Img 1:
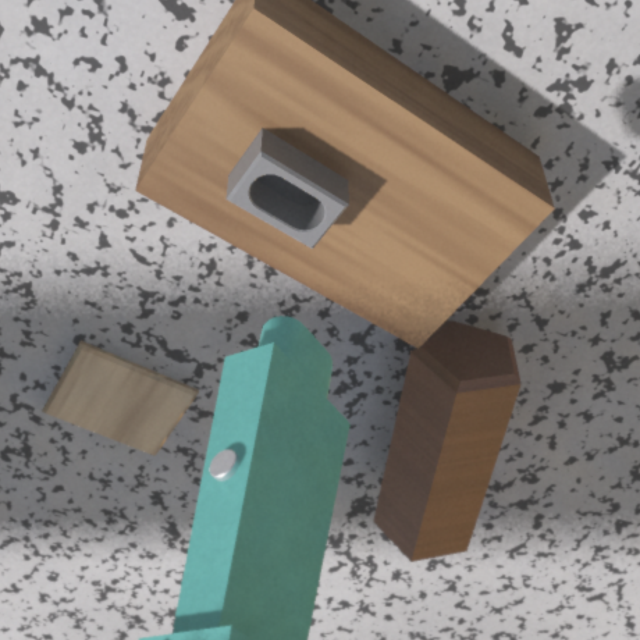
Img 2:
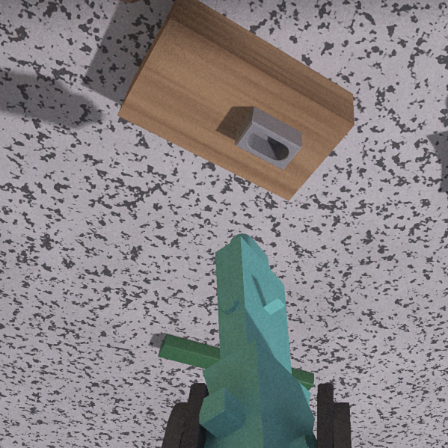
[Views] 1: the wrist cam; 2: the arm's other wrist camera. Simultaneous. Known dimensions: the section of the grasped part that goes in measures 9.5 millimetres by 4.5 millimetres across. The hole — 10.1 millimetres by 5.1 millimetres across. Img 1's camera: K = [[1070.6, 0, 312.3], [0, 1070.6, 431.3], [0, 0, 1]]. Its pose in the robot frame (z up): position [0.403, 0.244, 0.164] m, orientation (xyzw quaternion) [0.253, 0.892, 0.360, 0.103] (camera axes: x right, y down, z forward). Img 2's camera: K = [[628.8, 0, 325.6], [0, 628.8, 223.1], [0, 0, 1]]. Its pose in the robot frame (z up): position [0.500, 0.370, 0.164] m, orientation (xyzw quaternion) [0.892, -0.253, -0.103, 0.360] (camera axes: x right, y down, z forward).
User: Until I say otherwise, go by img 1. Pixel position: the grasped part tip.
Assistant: (298, 344)
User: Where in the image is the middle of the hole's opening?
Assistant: (287, 203)
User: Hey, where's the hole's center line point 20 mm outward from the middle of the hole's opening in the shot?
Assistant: (284, 301)
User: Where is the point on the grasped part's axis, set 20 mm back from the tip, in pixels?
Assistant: (265, 513)
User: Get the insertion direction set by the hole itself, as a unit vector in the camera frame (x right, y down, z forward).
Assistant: [0.00, -0.69, 0.72]
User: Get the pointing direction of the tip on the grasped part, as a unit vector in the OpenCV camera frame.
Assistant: [0.14, -0.82, 0.55]
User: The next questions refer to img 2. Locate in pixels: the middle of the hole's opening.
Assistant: (267, 147)
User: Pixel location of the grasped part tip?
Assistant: (249, 250)
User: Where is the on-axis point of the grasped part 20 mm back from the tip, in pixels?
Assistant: (253, 317)
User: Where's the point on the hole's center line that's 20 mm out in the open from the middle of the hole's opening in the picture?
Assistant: (261, 206)
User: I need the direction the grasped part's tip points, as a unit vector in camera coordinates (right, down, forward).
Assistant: [-0.14, -0.52, 0.84]
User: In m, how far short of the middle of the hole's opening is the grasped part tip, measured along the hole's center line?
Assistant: 0.030 m
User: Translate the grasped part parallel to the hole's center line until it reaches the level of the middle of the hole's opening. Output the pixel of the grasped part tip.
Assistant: (261, 155)
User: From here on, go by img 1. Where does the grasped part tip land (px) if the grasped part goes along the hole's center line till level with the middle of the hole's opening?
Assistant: (301, 186)
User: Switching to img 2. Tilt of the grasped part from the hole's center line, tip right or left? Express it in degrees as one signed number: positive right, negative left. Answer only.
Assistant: -6.1
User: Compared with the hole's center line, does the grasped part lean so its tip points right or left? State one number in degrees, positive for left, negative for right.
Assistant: 6.1
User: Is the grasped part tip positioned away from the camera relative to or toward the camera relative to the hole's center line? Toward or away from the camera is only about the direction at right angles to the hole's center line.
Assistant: away
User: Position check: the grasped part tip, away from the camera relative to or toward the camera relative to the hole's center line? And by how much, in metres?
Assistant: 0.003 m away
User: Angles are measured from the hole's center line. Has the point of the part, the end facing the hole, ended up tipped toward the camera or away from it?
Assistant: Away from it
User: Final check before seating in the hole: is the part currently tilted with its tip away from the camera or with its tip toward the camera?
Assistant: It is tilted with its tip 13.1° away from the camera.
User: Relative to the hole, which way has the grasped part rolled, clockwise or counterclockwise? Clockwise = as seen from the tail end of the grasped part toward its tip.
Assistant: clockwise
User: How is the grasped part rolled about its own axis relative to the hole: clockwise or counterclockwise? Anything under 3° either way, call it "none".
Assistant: clockwise
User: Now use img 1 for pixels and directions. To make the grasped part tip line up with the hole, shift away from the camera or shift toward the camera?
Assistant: away
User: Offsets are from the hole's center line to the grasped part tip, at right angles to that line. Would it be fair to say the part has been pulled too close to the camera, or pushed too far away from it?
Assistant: pulled
